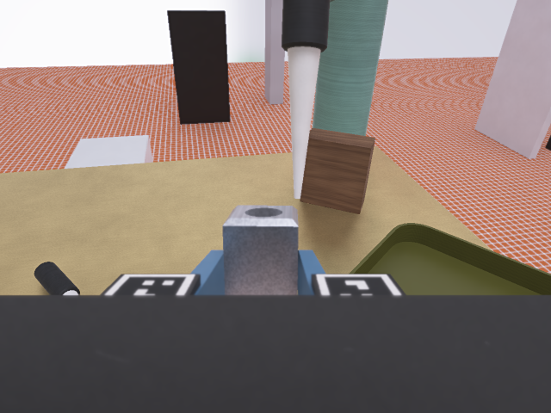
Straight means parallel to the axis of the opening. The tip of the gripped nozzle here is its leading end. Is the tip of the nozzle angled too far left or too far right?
Too far left
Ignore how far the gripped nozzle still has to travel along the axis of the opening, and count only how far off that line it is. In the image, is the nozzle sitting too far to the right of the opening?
Yes
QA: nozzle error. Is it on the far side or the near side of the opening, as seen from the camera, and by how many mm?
Far side, 19 mm
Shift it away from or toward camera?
Toward
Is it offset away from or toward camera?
Away
